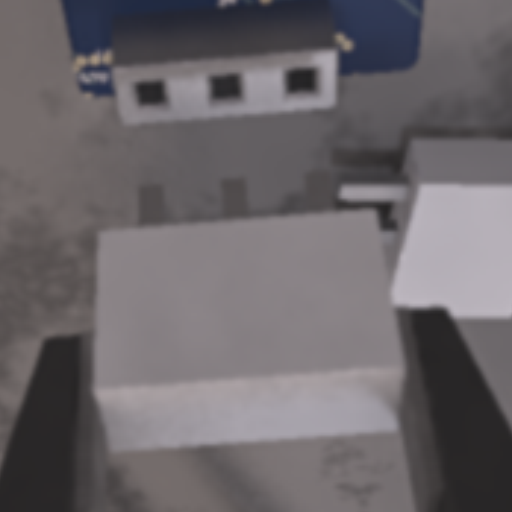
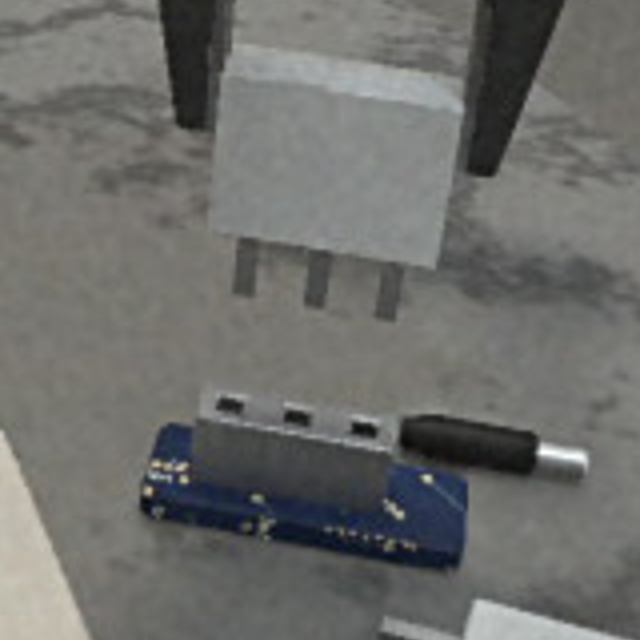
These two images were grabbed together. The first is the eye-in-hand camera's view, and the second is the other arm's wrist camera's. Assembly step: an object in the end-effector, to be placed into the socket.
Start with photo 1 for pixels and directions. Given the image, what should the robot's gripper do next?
It's lined up and straight, so guide it straight in.

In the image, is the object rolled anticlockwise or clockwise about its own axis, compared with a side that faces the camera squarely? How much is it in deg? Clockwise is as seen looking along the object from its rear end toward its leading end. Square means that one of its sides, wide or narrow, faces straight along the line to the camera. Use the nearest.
0.0°
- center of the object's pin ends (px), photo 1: [233, 187]
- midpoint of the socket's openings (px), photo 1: [226, 89]
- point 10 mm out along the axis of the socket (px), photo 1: [229, 131]
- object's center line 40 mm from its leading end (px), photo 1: [250, 406]
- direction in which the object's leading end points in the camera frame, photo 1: [-0.04, -0.80, 0.60]
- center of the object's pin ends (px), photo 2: [314, 302]
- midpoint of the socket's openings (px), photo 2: [297, 414]
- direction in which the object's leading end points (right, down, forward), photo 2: [0.00, 0.80, 0.61]
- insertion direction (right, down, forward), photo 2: [0.00, 0.79, 0.61]
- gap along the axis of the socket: 23 mm
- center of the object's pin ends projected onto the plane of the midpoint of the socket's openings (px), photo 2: [297, 414]
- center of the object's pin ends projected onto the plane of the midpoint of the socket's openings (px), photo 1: [226, 89]

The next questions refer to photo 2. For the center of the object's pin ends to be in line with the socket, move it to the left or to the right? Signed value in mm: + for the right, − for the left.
0
